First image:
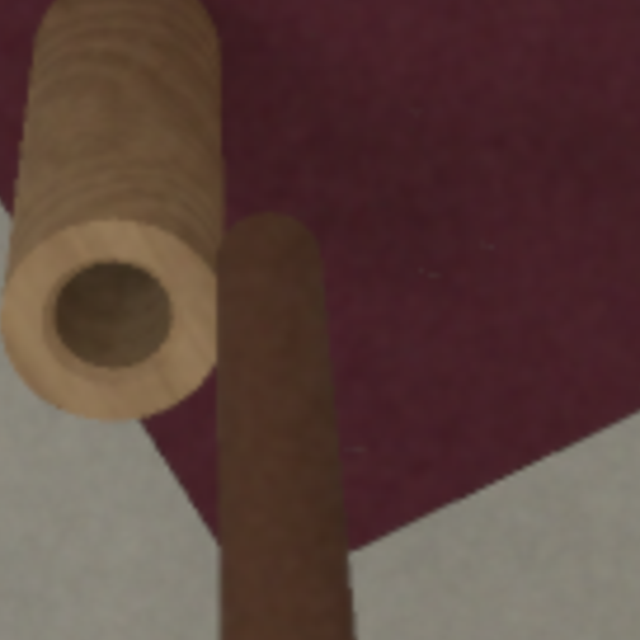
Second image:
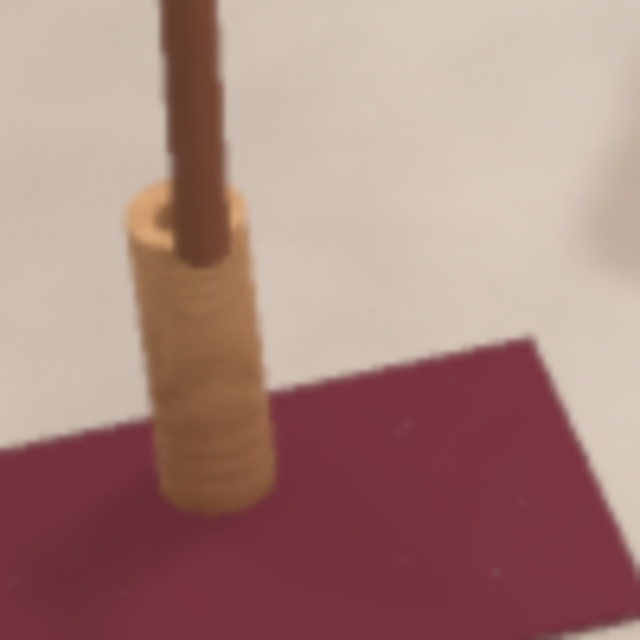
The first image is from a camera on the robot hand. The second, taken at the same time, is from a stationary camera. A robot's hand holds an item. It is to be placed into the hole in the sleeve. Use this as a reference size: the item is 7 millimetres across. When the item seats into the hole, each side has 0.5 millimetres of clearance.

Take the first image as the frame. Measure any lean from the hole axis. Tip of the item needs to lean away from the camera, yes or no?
No

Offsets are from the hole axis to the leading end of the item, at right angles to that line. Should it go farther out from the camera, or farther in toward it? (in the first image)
Farther out from the camera, 5.7 mm.
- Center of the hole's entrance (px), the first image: [113, 321]
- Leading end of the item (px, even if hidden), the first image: [268, 258]
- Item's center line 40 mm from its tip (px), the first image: [285, 589]
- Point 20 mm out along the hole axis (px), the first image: [104, 488]
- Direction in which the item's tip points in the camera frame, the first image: [-0.03, -0.23, 0.97]
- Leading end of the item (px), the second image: [202, 252]
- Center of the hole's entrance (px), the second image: [184, 211]
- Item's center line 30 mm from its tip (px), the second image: [191, 51]
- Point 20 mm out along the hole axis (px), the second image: [168, 79]
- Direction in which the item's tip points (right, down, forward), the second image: [0.00, 0.78, 0.62]
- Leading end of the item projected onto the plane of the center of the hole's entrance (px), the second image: [204, 266]
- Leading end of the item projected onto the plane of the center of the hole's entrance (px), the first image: [267, 244]

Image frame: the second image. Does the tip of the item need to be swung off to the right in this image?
Yes.

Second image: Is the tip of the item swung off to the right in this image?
No.
